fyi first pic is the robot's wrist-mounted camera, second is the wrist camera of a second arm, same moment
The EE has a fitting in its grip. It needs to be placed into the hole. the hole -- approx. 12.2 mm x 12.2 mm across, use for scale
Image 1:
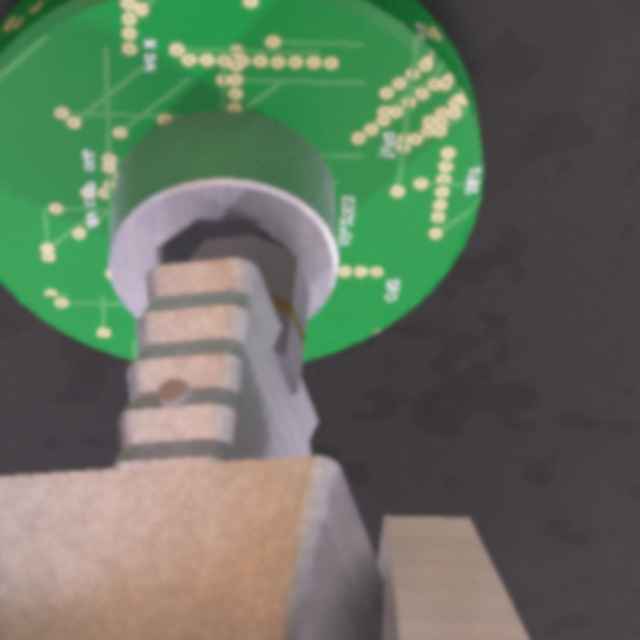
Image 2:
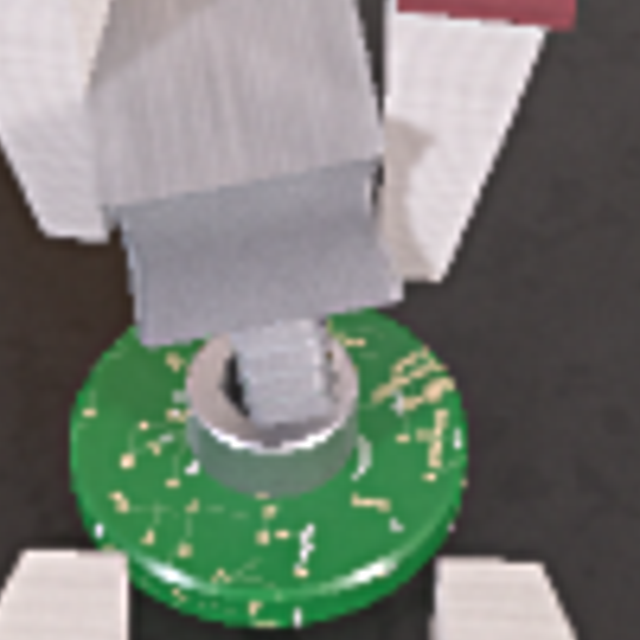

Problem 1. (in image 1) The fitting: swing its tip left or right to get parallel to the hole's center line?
left

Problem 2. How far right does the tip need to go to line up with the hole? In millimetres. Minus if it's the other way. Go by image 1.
-2.2

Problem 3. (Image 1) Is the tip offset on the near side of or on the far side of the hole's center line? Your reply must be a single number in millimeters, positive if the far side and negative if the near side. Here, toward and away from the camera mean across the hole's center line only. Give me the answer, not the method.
-0.1

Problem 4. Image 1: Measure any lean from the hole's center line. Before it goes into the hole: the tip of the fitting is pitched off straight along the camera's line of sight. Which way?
Toward the lens
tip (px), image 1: [245, 276]
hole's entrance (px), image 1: [223, 269]
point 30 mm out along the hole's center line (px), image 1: [220, 508]
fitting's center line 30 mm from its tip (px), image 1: [208, 536]
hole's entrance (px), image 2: [272, 381]
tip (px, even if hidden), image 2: [288, 376]
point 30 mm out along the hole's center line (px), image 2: [270, 222]
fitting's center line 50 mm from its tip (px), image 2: [234, 124]
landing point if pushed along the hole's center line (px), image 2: [288, 382]
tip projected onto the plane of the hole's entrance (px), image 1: [245, 268]

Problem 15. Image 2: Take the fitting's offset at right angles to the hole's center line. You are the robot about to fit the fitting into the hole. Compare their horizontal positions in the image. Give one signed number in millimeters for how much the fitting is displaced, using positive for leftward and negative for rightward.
-2.2 mm

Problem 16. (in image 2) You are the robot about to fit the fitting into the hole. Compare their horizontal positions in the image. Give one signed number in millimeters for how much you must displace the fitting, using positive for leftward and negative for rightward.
+2.2 mm
